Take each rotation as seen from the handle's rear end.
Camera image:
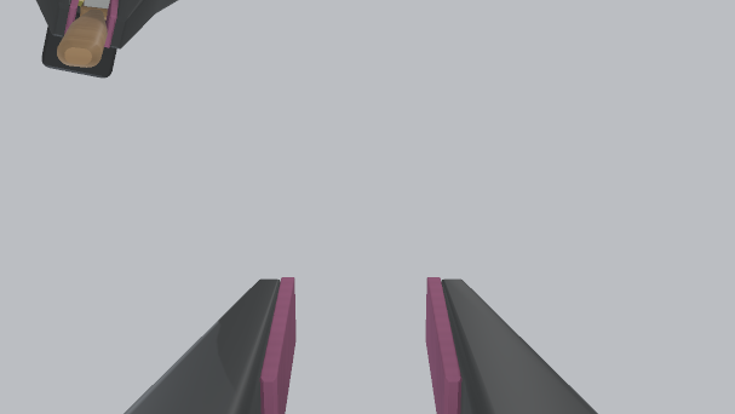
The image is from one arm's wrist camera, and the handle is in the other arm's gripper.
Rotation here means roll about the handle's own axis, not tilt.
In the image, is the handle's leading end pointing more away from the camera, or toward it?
toward
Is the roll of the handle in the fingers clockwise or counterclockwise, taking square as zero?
clockwise
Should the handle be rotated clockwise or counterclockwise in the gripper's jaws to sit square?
counterclockwise
